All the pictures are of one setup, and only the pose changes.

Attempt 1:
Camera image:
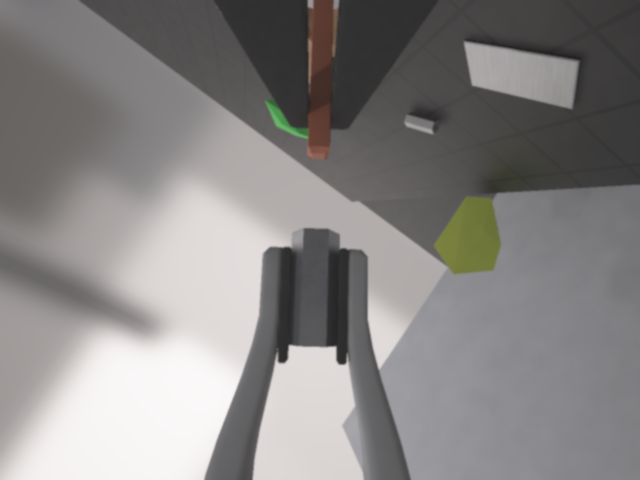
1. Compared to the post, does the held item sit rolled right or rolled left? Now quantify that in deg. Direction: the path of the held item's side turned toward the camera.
0°

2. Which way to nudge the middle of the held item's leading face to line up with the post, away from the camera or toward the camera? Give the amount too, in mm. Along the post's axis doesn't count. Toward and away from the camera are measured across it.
0 mm

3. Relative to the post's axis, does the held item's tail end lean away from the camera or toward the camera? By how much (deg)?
0°

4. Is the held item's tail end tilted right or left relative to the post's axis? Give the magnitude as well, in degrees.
0°
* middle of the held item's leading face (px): [316, 233]
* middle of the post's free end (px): [318, 156]
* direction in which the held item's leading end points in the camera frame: [0.03, -0.98, 0.20]

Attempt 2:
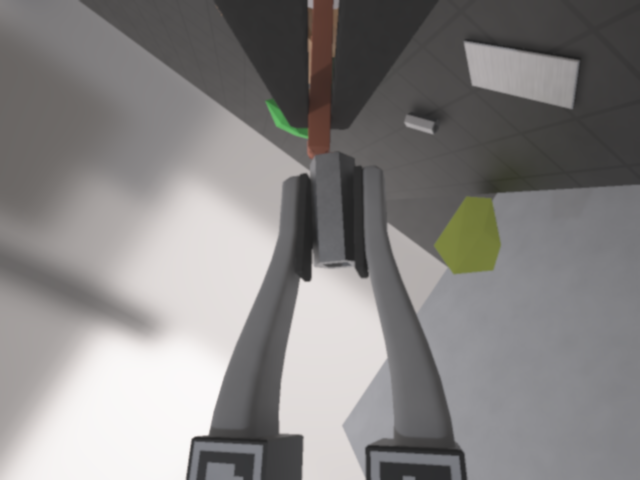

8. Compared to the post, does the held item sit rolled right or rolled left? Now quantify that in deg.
left, 17°

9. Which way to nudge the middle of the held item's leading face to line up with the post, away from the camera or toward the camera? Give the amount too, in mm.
away, 1 mm

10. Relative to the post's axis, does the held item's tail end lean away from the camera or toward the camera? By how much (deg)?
toward, 1°

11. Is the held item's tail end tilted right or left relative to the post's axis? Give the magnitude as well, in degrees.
right, 4°
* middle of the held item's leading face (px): [331, 160]
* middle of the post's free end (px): [318, 156]
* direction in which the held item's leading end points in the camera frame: [-0.04, -0.97, 0.22]
